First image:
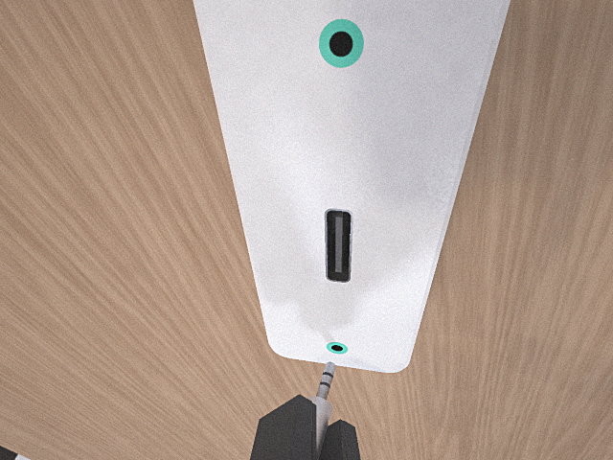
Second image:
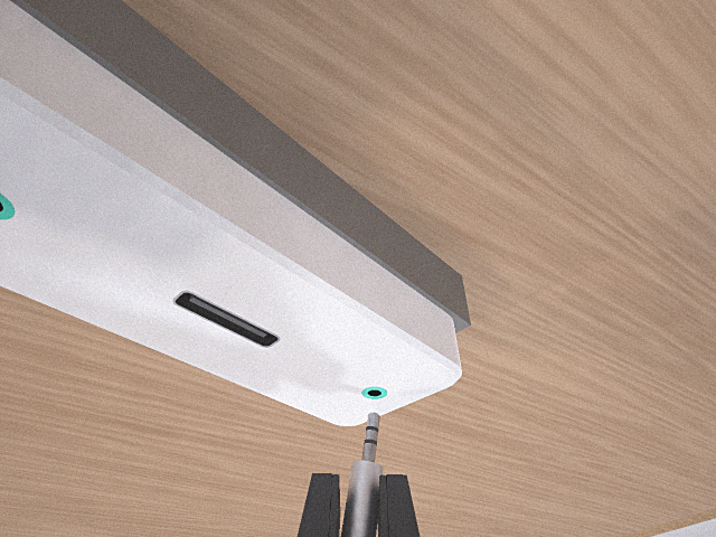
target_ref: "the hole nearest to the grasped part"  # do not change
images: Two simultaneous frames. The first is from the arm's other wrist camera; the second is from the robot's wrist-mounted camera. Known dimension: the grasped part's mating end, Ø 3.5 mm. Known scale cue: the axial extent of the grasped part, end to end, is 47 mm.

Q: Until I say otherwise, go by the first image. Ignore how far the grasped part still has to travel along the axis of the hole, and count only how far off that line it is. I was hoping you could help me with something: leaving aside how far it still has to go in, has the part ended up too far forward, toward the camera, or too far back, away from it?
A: back
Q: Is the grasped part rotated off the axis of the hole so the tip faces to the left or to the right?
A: right
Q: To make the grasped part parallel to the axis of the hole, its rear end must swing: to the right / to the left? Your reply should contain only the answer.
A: right
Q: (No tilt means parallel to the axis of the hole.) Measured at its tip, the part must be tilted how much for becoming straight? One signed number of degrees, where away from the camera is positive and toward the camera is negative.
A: -3°
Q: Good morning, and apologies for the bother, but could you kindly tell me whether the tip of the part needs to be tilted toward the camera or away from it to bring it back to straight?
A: Toward
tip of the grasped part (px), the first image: (331, 364)
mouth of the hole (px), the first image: (337, 348)
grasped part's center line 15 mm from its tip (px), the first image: (318, 406)
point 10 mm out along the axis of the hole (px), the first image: (333, 375)
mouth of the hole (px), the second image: (374, 393)
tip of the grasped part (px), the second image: (374, 413)
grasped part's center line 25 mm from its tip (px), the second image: (361, 513)
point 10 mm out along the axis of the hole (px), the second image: (375, 427)
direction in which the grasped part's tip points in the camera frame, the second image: [0.15, -0.75, 0.65]
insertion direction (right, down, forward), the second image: [0.01, -0.72, 0.69]
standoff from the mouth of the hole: 5.5 mm
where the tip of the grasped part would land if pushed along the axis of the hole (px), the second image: (374, 395)
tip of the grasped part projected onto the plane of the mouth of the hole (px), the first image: (333, 349)
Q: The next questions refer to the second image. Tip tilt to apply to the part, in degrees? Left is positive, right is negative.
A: +8°
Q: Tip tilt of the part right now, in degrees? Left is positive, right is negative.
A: -8°
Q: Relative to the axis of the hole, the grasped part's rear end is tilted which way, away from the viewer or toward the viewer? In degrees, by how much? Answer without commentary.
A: away, 2 degrees
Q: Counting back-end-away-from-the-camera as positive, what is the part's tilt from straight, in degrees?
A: 2 degrees
